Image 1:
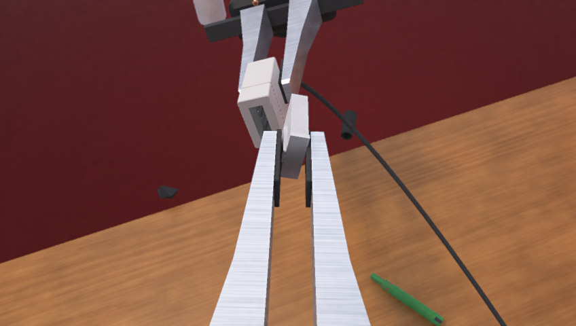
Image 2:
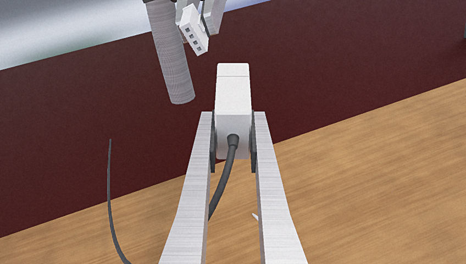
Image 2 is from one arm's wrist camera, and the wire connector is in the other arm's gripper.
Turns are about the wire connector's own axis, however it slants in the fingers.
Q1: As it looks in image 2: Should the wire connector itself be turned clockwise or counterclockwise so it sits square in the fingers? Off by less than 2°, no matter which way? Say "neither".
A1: Clockwise

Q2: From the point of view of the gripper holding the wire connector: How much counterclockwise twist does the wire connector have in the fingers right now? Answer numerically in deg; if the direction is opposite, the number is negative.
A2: -11

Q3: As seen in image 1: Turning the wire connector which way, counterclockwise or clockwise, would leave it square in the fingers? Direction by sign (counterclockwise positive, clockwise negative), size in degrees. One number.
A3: 11

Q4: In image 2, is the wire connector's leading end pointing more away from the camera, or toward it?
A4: Toward

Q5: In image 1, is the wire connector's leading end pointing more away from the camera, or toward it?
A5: Away

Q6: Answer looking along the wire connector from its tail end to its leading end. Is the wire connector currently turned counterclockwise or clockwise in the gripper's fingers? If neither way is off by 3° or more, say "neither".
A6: Clockwise
